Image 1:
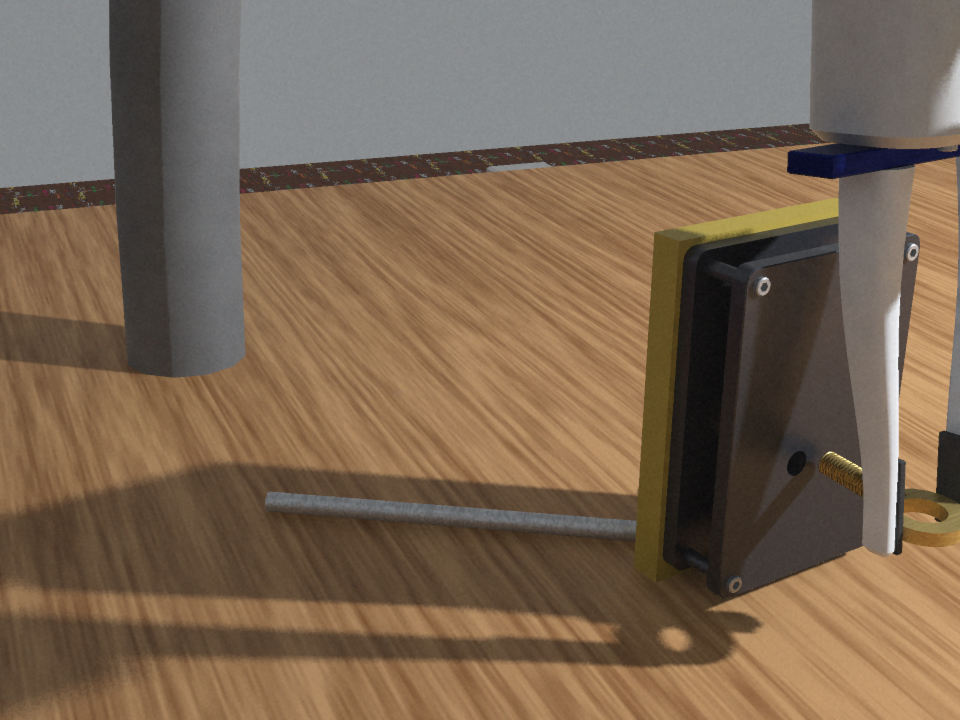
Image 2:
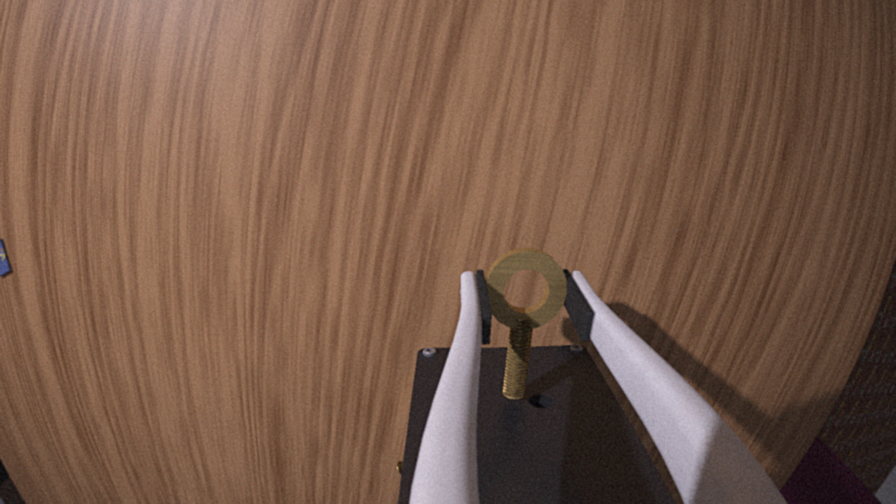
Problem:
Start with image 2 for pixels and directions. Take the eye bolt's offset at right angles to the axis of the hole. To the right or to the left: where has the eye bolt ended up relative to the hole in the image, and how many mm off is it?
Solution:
To the left, 9.9 mm

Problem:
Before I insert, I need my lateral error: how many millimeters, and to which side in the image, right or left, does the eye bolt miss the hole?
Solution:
9.9 mm, left

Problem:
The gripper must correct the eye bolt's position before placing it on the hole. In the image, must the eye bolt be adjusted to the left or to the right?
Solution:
To the right

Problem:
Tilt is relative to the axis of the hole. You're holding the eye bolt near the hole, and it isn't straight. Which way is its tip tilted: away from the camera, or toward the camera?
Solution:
toward

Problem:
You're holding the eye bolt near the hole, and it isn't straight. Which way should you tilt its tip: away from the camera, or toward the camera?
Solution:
away
